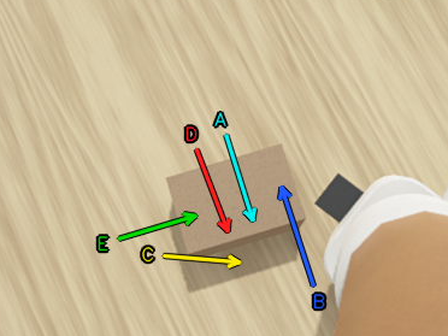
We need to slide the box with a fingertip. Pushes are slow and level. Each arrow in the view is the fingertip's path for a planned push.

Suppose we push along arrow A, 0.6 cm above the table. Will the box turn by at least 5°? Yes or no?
Yes
